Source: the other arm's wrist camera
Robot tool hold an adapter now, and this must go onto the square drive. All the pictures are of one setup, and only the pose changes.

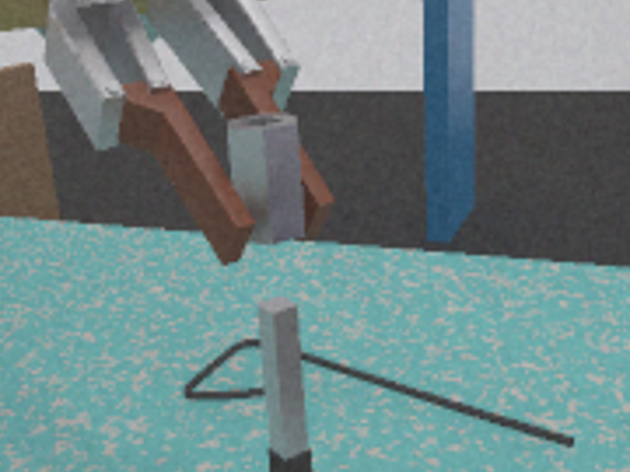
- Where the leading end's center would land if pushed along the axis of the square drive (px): [277, 304]

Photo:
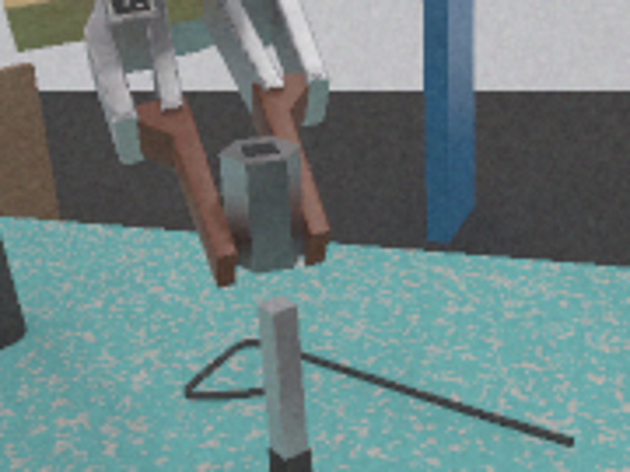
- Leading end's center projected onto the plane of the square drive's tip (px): [272, 309]

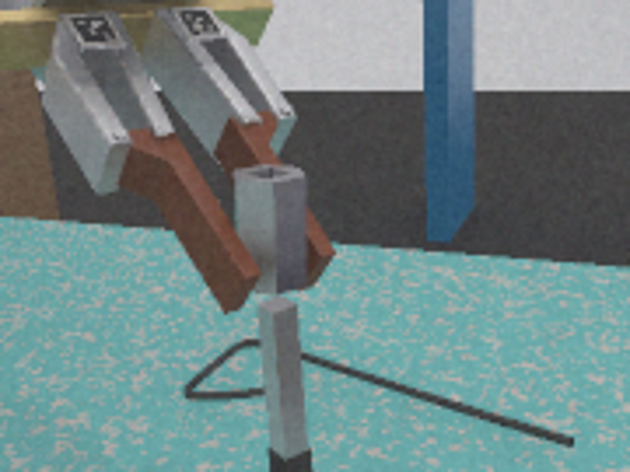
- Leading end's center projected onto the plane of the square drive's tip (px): [273, 307]
